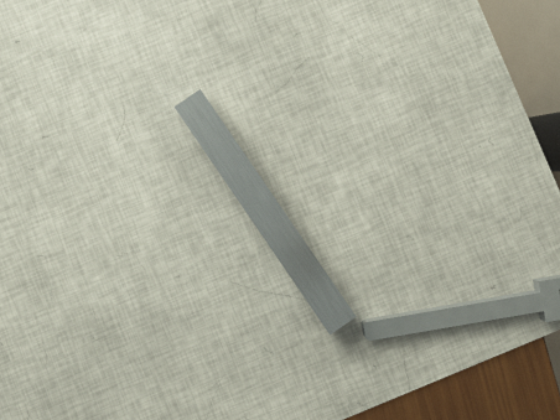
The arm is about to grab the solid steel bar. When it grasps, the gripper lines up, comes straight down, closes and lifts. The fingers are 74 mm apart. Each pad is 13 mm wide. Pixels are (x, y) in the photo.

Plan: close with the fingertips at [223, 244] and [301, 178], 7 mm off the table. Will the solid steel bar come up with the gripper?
Yes
